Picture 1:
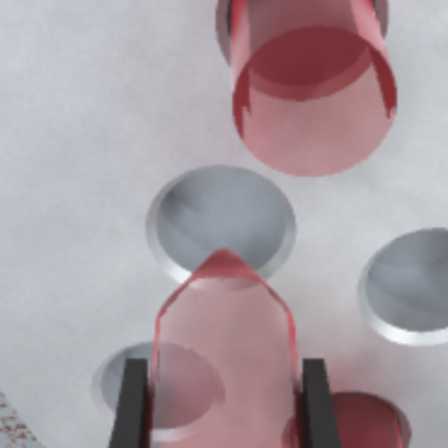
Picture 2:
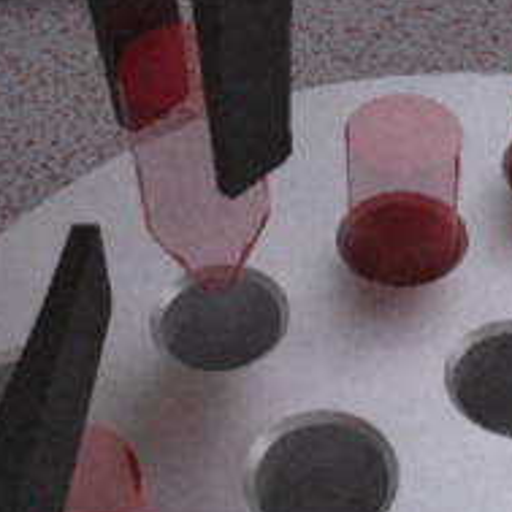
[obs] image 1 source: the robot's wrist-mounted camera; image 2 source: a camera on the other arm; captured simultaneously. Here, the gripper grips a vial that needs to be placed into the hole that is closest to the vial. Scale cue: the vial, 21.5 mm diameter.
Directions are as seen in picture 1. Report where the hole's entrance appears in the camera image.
(220, 231)
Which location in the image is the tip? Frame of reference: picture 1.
(224, 261)
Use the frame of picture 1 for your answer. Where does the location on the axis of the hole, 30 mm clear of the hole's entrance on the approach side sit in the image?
(220, 339)
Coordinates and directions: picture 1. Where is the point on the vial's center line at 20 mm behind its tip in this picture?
(224, 335)
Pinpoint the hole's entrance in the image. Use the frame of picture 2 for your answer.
(220, 316)
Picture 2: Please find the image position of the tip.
(217, 285)
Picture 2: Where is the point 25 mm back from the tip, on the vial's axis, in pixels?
(204, 186)
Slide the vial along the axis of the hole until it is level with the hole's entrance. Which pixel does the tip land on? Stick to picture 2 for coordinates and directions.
(222, 317)
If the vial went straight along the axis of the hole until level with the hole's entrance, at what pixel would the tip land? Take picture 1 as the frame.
(224, 231)
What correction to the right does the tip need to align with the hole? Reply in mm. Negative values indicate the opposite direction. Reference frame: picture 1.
-0.6
